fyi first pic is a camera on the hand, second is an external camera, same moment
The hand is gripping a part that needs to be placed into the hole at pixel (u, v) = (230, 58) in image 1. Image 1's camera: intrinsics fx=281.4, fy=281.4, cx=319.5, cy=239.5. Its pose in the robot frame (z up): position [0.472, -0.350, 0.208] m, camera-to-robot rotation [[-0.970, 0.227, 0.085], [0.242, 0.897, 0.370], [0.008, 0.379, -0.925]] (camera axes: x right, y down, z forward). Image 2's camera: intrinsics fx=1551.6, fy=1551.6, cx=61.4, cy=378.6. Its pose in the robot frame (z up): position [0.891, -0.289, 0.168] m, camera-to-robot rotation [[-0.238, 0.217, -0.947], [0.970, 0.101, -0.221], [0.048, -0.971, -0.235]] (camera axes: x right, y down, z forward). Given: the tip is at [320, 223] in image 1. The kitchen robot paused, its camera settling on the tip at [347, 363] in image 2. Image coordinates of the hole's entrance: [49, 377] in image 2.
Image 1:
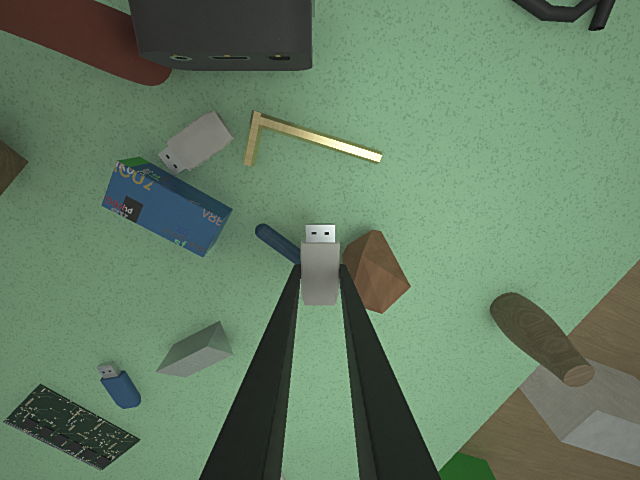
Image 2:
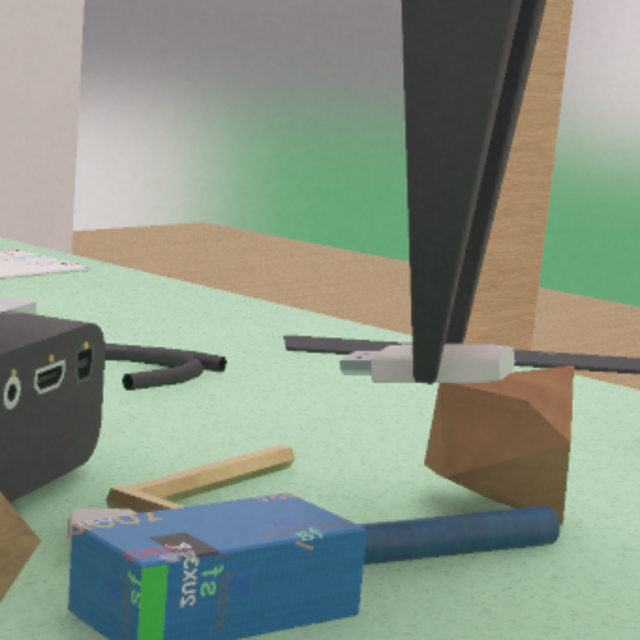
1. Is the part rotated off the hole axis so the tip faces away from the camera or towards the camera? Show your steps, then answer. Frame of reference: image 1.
If it were straight, the part would be seen about 109° from end-on
It's seen about 100° from end-on
Its back end leans 109 - 100 = 9° towards the camera, so its tip points away from the camera
So: Away

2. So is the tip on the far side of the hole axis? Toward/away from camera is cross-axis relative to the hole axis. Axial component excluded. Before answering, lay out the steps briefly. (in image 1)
Image 1: tip at [320, 223], hole at [230, 58]
Image 2: tip at [347, 363], hole at [49, 377]
Let g be the gap along the axis, d the offset away from image 1's camera, and s the offset to the right in image 1
s ≈ 35.9 mm
In image 1 it looks 65.7 mm out along the axis: 0.98 g + 0.18 d - 0.02 s = 65.7
In image 2 it looks -17.0 mm across the axis (down is positive): 0.99 d - 0.13 s = -17.0
Solving: g = 70.1 mm, d = -12.5 mm
So: No

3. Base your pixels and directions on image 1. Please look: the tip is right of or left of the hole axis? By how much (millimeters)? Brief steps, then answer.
Tip at [320, 223], hole at [230, 58]
Gap along the axis ≈ 69.8 mm
Pushed straight in, it lands at [320, 54]
Its miss has a component of 90.3 px right
Scale that way ≈ 2.52 px/mm
Offset = 90.3 / 2.52 = 35.8 mm
So: 35.8 mm right

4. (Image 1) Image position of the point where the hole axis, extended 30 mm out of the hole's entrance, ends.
[238, 135]

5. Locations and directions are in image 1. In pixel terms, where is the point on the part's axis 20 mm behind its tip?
[320, 263]

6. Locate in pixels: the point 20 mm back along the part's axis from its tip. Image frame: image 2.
[422, 363]

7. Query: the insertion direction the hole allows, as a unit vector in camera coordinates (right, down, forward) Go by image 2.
[-0.88, -0.15, 0.44]

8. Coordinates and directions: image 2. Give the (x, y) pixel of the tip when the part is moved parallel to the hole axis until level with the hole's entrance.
[112, 328]

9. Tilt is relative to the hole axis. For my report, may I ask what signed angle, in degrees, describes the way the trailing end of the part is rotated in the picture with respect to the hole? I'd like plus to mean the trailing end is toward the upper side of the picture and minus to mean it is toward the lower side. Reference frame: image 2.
+8°

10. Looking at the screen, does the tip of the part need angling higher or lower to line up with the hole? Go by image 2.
Higher
